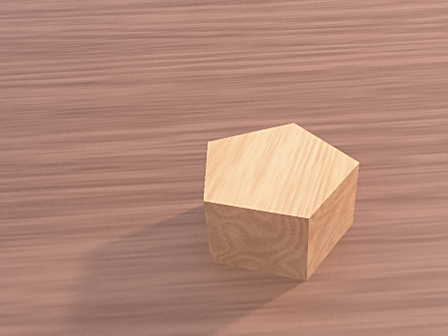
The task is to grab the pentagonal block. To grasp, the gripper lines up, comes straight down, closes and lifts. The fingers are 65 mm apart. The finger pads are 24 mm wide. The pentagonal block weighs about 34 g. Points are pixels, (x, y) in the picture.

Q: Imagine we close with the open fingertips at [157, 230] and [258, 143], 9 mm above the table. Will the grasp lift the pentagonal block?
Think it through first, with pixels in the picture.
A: Way in: clear.
The fingers overlap it by 19 mm from their tips.
They meet a corner or a slope.
That's too steep for friction to hold.
Answer: No
